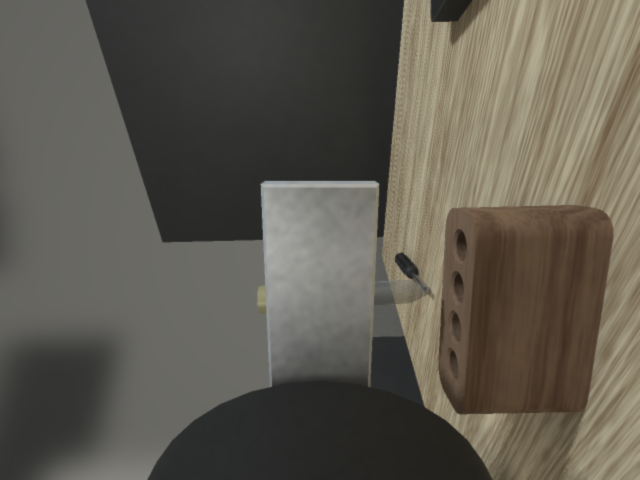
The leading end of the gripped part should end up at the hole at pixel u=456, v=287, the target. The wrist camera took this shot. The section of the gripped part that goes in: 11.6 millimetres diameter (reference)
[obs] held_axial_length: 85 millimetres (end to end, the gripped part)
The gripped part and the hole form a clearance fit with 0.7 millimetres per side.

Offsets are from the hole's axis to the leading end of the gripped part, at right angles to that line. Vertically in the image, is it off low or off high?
Low

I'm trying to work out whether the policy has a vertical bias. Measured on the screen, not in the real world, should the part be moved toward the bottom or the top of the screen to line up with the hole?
Top

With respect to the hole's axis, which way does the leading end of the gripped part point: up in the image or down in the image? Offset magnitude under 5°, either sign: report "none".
none

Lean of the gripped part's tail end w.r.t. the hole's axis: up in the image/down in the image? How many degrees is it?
2° down

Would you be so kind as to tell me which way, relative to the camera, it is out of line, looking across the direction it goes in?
Away from the camera

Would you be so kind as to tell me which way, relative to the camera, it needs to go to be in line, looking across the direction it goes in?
Toward the camera
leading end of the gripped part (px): [430, 290]
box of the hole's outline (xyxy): [451, 273, 462, 302]
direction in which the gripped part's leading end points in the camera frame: [1.00, -0.06, -0.02]
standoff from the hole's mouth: 7 mm
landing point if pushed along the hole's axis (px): [444, 289]
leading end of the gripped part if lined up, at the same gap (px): [441, 288]
